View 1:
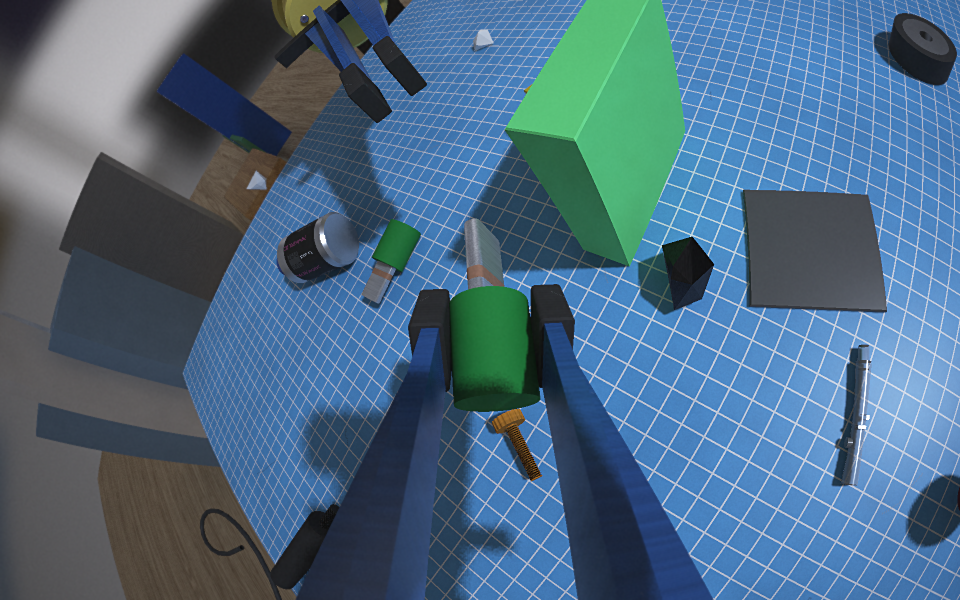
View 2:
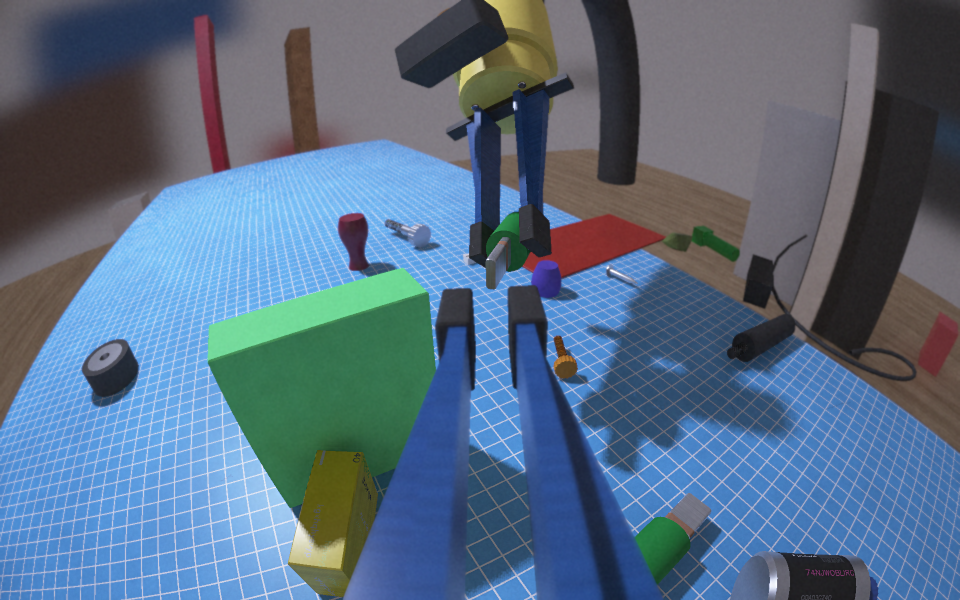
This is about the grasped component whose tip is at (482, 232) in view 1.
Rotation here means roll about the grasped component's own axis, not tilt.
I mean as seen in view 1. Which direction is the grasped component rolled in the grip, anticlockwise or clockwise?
anticlockwise

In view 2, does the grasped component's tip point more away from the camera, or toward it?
toward

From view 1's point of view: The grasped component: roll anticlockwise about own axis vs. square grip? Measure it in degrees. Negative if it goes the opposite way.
26

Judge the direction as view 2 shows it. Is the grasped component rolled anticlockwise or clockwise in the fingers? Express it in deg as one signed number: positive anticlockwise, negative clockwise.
-26

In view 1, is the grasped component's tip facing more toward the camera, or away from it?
away
